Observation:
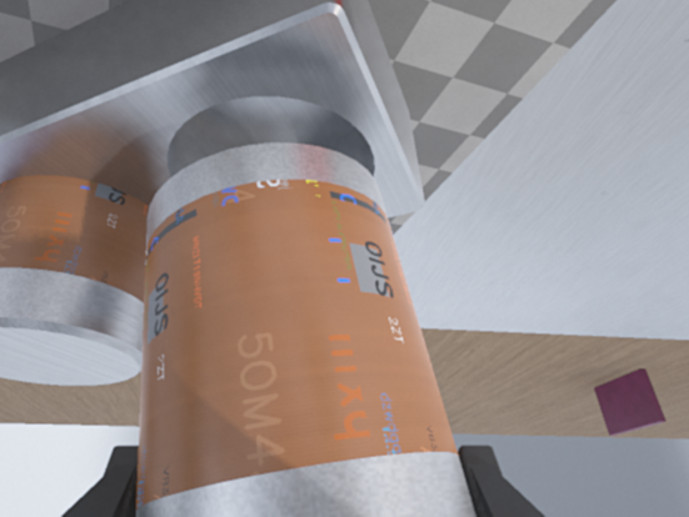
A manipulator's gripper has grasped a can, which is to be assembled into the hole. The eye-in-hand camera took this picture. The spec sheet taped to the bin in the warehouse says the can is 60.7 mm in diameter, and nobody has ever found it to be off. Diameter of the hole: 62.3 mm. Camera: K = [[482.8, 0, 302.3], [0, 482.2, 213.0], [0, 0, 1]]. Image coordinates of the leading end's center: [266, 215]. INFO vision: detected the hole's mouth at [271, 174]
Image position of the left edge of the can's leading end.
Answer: [157, 223]

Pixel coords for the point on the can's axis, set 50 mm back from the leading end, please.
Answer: [292, 411]

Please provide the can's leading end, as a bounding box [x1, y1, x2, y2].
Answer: [156, 142, 370, 266]

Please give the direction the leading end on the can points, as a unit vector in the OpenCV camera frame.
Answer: [-0.15, -0.82, 0.55]

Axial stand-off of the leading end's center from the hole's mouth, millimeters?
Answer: 20.5 mm

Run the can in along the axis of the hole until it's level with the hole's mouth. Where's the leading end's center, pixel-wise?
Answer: [269, 156]

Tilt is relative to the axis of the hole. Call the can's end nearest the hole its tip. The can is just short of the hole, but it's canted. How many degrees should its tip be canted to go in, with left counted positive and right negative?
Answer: -8°

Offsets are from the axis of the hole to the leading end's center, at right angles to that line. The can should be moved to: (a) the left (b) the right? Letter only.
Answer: b

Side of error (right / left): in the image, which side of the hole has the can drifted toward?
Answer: Left

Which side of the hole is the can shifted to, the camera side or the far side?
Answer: The camera side, 8.0 mm.

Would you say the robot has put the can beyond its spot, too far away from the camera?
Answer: No
